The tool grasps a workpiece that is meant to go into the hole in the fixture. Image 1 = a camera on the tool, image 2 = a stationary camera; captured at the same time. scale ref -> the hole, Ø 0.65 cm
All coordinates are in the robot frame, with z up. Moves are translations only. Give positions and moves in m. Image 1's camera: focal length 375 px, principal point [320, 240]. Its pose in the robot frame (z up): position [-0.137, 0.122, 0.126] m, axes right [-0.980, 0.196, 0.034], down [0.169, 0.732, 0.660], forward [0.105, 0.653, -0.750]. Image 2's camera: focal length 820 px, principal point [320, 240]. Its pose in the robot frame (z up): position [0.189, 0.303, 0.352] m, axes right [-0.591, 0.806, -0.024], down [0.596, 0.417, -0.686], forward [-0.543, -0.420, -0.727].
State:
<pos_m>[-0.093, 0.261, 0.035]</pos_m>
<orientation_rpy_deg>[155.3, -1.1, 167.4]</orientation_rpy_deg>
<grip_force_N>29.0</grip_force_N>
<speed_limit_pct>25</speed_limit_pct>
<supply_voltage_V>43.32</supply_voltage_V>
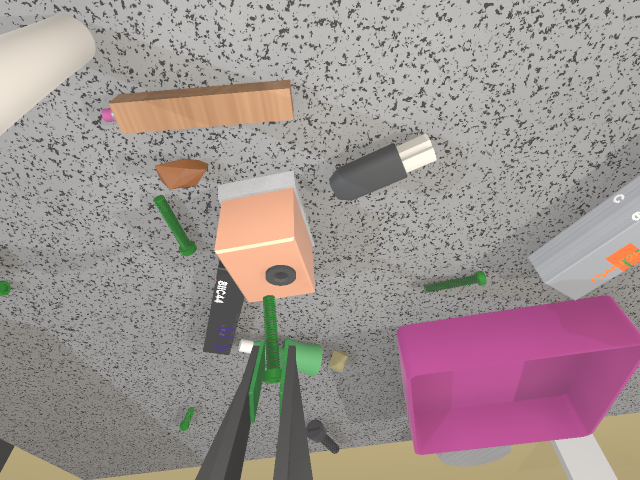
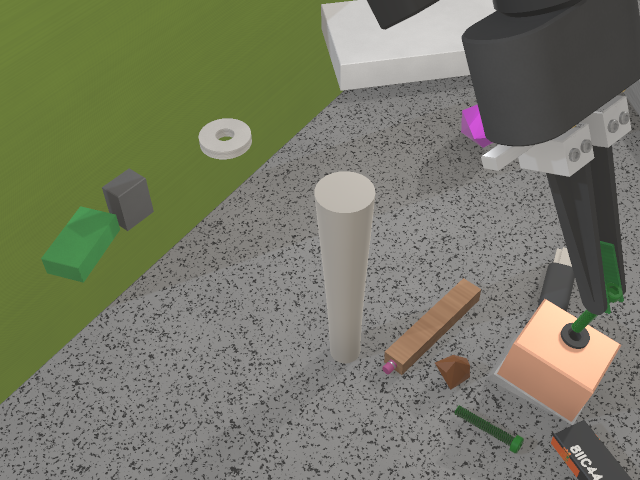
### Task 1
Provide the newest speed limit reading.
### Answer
25%
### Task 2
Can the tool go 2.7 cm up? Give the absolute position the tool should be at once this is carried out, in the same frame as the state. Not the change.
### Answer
[-0.093, 0.261, 0.062]
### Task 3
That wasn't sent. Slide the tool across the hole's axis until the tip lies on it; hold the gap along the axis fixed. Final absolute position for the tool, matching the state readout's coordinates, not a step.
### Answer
[-0.098, 0.263, 0.035]
